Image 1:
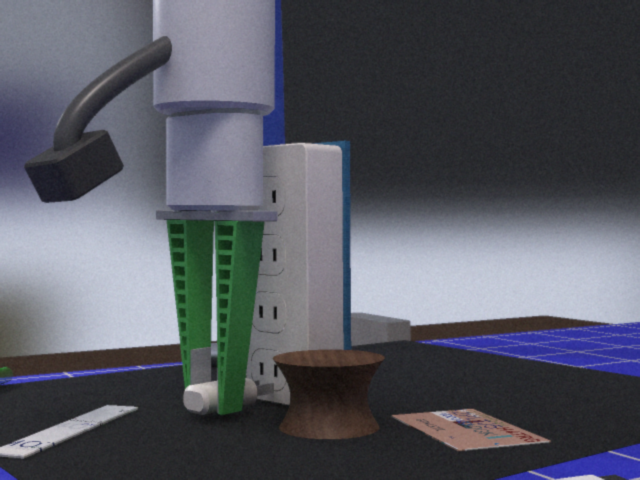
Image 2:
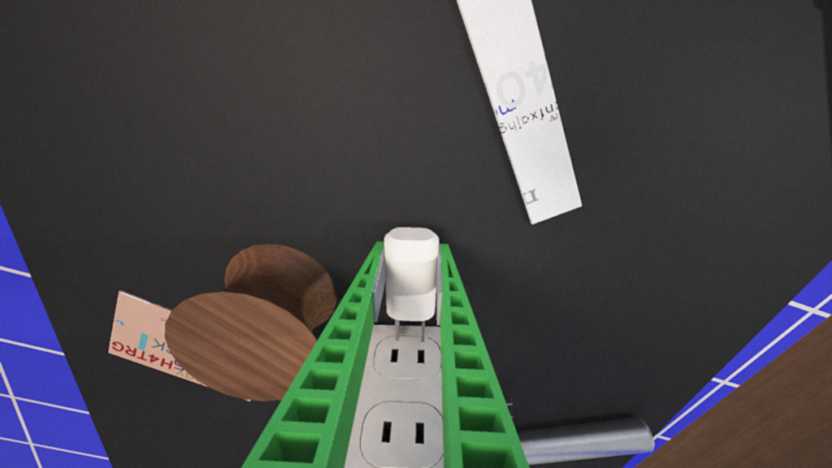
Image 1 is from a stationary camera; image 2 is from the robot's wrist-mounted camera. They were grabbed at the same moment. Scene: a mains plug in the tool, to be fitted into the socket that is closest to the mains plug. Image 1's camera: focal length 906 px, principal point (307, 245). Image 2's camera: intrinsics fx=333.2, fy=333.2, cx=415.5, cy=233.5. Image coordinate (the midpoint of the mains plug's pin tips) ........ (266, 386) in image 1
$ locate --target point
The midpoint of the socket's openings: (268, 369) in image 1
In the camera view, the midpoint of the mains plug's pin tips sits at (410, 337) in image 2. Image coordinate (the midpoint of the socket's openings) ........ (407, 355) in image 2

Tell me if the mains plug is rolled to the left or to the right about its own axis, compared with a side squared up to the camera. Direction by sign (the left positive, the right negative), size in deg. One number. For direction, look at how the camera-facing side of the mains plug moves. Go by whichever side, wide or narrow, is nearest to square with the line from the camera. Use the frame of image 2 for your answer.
3
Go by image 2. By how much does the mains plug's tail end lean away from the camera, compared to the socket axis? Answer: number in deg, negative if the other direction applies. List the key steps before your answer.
Tip at (410, 337)
50 mm back along its center line: (411, 253)
If it were straight, that would be at (411, 253)
The difference has a component of 0.0 px nearer to the camera
At about 1.25 px/mm, that's 0.0 / 1.25 = 0.0 mm
Its tail end leans asin(0.0 / 50) = 0° that way
So: 0
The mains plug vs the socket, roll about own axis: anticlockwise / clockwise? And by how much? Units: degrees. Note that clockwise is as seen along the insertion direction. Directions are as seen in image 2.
clockwise, 1 degree
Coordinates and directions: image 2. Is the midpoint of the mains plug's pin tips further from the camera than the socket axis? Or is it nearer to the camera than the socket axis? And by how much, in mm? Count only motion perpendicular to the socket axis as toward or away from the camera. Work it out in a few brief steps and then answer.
Image 2: tip at (410, 337), socket at (407, 355)
Image 1: tip at (266, 386), socket at (268, 369)
Let g be the gap along the axis, d the offset away from image 2's camera, and s the offset to the right in image 2
s ≈ 1.2 mm
In image 2 it looks 8.8 mm out along the axis: 0.65 g + 0.76 d = 8.8
In image 1 it looks 10.1 mm across the axis (down is positive): 0.98 d - 0.19 s = 10.1
Solving: g = 1.2 mm, d = 10.5 mm
So: further, 10.5 mm
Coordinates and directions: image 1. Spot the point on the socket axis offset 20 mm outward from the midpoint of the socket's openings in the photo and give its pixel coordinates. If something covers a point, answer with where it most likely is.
(245, 373)
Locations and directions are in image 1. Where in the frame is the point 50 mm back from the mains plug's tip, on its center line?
(206, 398)
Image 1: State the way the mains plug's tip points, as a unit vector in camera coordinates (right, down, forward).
[0.68, -0.03, 0.73]
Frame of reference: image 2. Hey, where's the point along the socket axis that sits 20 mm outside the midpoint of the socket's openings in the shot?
(407, 325)
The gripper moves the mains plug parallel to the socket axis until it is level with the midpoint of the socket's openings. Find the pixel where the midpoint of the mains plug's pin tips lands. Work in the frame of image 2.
(410, 339)
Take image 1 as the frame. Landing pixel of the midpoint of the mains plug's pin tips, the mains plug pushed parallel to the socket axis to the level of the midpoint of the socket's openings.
(267, 386)
